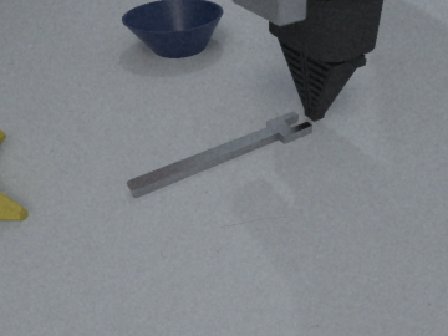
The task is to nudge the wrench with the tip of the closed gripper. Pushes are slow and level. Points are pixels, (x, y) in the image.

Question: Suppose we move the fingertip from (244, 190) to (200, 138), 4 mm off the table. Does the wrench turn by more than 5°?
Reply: Yes.
